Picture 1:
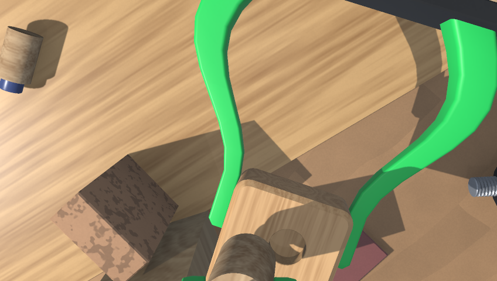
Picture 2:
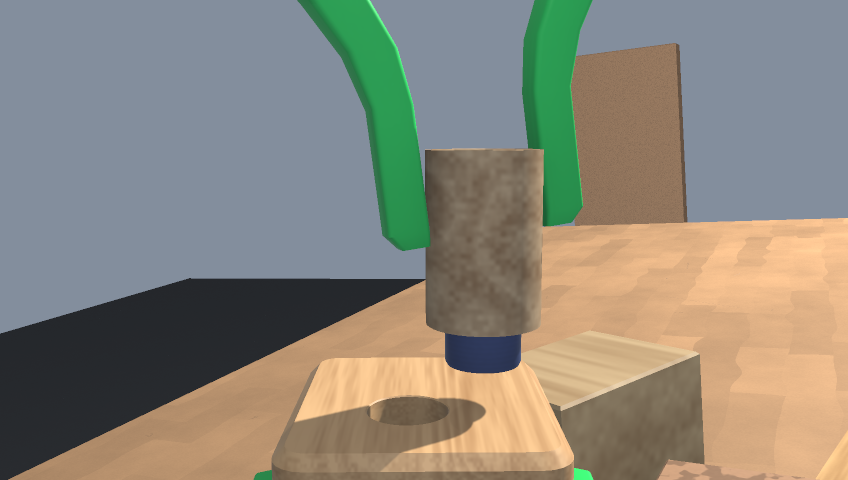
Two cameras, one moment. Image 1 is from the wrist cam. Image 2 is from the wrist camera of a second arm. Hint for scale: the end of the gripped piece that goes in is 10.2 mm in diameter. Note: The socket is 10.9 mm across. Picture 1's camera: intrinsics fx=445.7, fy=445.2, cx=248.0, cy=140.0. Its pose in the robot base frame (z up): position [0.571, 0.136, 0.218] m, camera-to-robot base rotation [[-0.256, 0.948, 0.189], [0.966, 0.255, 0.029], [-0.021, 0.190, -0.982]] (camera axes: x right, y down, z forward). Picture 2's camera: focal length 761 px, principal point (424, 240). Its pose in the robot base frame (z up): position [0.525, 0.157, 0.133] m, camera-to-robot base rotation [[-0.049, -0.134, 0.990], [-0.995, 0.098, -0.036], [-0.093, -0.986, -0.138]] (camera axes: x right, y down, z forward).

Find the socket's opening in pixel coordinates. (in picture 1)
(287, 247)
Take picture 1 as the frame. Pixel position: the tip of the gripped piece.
(249, 252)
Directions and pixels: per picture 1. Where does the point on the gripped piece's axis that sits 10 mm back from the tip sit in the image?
(245, 267)
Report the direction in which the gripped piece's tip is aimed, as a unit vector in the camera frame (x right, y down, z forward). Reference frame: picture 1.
[0.11, -0.17, 0.98]
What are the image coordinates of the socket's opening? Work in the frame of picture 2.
(407, 409)
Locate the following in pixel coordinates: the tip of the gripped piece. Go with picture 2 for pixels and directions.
(482, 362)
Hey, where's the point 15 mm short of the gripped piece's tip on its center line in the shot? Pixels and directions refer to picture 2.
(483, 252)
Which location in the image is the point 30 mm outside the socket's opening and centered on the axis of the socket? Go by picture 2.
(406, 183)
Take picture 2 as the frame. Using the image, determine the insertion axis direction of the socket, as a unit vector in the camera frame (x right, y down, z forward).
[0.00, 0.99, 0.14]
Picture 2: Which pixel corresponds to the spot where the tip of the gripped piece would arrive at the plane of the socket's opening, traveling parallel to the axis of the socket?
(482, 402)
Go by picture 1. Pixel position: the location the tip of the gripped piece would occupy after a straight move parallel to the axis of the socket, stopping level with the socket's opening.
(251, 244)
